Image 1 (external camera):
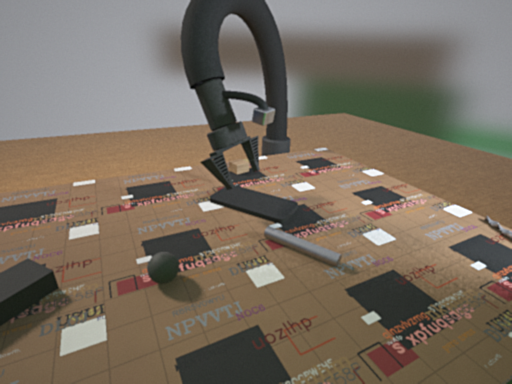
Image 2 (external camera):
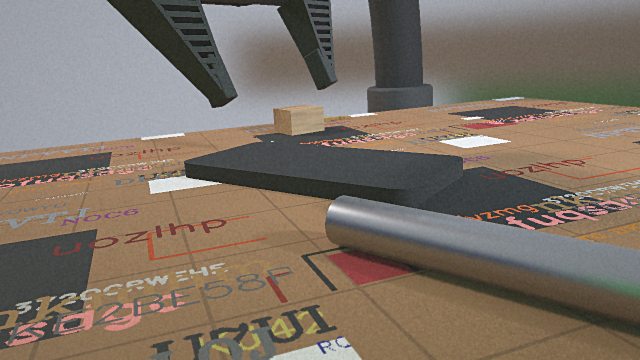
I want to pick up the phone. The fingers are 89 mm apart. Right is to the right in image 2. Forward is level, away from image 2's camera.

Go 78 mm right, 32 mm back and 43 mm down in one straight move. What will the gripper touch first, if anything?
The phone
